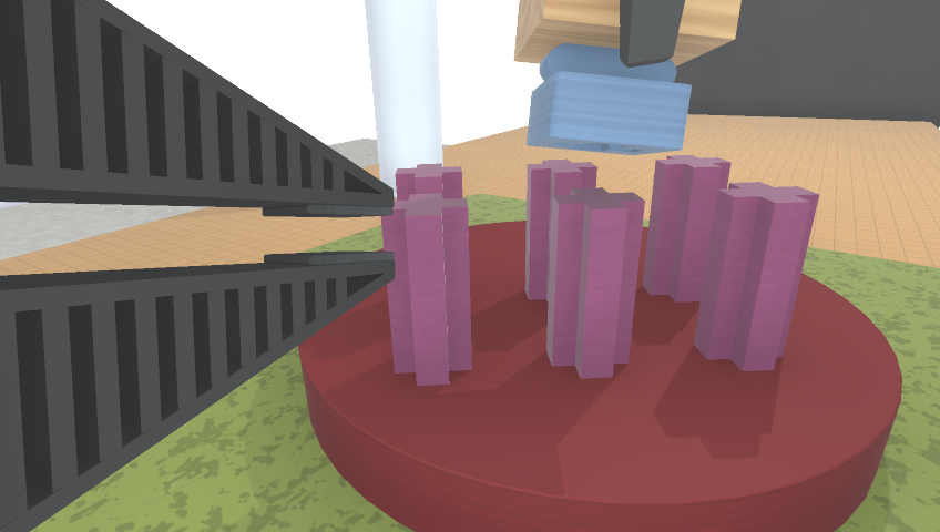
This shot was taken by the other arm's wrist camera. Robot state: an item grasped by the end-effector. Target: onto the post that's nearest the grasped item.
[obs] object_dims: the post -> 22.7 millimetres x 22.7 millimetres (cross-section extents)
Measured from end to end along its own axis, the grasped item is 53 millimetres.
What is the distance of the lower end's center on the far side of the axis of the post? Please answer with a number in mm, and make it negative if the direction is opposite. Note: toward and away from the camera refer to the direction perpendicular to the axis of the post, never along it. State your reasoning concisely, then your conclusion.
Lower end at [596, 147], post at [597, 197]
Gap along the axis ≈ 12.5 mm
Pushed straight on, it lands at [593, 193]
Its miss has a component of 4.7 px away from the camera
Scale that way ≈ 0.9 px/mm
Offset = 4.7 / 0.9 = 5.2 mm
=> 5.2
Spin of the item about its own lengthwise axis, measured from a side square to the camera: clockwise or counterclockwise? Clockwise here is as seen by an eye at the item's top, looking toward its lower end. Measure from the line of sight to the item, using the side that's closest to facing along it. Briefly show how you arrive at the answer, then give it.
Across its lower end, its midline runs from [535, 141] to [656, 153]
Square to the camera, that would run from [534, 143] to [661, 151]
So it's rolled about 17° counterclockwise
=> counterclockwise
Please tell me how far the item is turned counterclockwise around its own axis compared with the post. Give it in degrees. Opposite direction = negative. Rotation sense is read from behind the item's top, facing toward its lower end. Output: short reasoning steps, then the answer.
Across its lower end, its midline runs from [535, 141] to [656, 153]
Matched to the post, that would run from [535, 141] to [657, 153]
So it's rolled about 1° counterclockwise
=> 1
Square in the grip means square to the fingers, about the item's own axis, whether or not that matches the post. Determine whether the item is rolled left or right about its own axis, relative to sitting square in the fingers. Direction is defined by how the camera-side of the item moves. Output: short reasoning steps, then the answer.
Across its lower end, its midline runs from [535, 141] to [656, 153]
Square in the fingers, that would run from [536, 141] to [654, 153]
So it's rolled about 5° left
=> left
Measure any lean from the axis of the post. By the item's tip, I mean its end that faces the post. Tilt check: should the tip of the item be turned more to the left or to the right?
right
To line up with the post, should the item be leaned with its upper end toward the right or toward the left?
Its upper end should be leaned toward the left.
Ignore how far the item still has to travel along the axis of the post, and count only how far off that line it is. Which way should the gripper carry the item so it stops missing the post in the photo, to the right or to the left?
It should carry it to the right.
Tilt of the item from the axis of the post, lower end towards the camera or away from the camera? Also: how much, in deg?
14° towards
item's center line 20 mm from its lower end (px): [606, 70]
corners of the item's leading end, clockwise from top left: [524, 145], [549, 137], [686, 149], [633, 155]
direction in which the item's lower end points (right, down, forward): [-0.08, 0.98, 0.16]
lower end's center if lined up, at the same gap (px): [600, 150]
